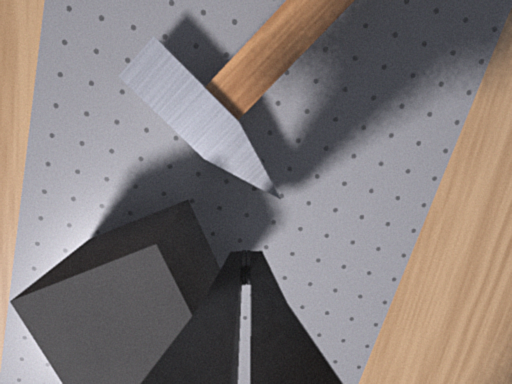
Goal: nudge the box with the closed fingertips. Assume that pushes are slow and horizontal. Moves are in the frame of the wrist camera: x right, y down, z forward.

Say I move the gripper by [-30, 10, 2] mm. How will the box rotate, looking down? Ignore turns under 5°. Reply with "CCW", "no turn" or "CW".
no turn

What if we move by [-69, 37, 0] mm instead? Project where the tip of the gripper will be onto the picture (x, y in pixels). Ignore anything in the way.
[94, 342]

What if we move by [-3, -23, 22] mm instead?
[241, 206]
